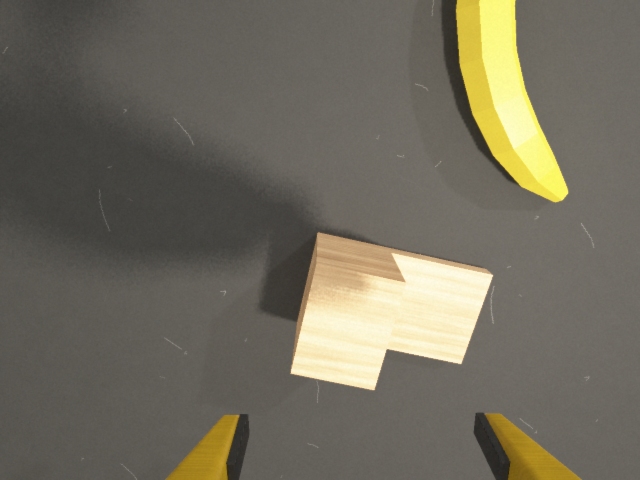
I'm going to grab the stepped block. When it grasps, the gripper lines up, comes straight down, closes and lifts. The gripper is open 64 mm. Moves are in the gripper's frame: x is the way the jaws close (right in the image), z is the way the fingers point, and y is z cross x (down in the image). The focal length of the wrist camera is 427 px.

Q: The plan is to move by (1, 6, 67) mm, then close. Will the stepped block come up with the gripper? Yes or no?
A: No

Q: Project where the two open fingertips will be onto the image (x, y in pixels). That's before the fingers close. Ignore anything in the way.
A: (277, 329) and (423, 328)

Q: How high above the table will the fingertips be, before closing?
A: 55 mm

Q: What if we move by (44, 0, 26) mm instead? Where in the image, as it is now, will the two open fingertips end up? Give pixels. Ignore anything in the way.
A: (389, 370) and (577, 369)

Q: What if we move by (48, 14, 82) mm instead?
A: (378, 329) and (513, 328)

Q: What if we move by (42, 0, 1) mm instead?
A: (396, 420) and (621, 419)

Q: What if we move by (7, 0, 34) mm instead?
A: (284, 359) and (461, 358)

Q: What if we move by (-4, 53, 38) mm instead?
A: (263, 468) and (422, 468)

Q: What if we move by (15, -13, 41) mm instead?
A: (306, 316) and (480, 315)

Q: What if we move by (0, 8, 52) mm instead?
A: (271, 351) and (428, 350)
